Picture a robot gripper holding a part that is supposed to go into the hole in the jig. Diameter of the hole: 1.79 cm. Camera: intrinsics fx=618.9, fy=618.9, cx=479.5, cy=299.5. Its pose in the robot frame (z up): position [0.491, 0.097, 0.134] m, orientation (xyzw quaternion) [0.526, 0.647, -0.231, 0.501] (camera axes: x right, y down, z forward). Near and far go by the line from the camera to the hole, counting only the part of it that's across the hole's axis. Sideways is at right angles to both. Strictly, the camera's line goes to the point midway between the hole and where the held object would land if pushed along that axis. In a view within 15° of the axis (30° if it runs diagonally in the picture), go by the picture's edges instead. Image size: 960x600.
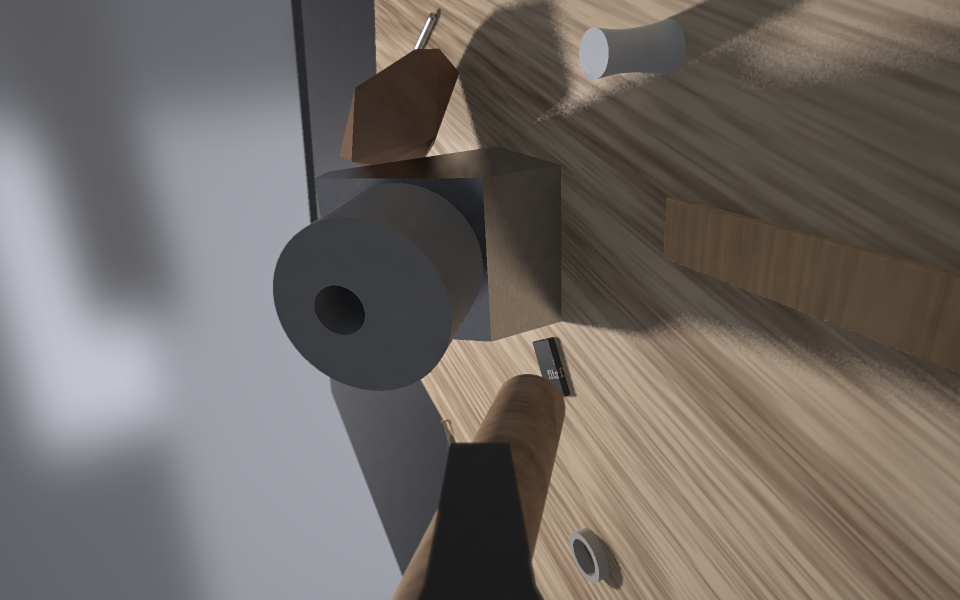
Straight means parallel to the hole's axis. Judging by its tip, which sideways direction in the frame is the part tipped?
Right
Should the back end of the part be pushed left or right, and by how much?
Right, 4.9°
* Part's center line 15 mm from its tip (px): x=519, y=434
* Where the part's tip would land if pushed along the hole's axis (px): x=550, y=333
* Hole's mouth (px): x=339, y=310
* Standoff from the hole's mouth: 40.1 mm
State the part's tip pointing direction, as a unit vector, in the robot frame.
[0.17, -0.76, -0.63]
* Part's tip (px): x=529, y=407
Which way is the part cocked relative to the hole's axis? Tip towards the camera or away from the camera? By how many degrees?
8.6 degrees away
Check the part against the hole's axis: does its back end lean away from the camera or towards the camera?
Towards
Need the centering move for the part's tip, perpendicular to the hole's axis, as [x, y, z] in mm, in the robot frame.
[-4.1, -44.6, 53.1]
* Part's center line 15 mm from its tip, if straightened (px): x=519, y=444
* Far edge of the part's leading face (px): x=510, y=432
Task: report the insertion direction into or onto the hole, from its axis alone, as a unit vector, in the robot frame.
[0.00, -0.77, -0.64]
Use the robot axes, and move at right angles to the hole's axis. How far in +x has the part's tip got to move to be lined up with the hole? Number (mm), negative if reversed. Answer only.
-4.1
